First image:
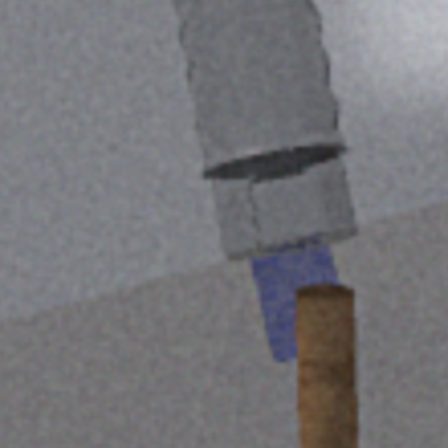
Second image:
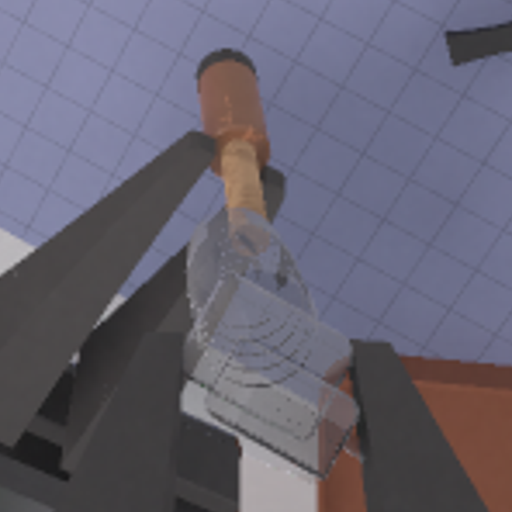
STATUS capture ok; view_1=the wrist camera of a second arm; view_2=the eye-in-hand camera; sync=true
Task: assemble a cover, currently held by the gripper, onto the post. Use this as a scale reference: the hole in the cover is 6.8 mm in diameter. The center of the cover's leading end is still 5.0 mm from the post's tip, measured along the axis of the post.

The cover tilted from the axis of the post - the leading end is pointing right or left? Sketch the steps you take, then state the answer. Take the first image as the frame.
Leading end at [291, 247]
20 mm back along its center line: [257, 70]
If it were straight, that would be at [286, 64]
The difference has a component of 30.3 px left
At about 8.99 px/mm, that's 30.3 / 8.99 = 3.4 mm
Its back end leans asin(3.4 / 20) = 10° that way, so its leading end points right
So: right
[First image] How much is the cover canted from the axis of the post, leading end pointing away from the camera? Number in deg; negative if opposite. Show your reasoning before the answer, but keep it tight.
If it were straight, the cover would be seen about 77° from end-on
It's seen about 95° from end-on
Its back end leans 95 - 77 = 18° away from the camera, so its leading end points towards the camera
So: -18
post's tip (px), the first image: [324, 291]
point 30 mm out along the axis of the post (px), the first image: [317, 17]
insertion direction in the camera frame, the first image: [0.03, 1.00, 0.01]
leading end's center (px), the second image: [234, 253]
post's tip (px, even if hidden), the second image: [250, 240]
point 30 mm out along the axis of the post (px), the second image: [271, 377]
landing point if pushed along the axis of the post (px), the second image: [231, 233]
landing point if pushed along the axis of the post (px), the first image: [292, 292]
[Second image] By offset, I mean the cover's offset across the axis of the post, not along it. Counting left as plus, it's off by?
3.0 mm
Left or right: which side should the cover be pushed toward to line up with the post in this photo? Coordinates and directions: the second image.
right
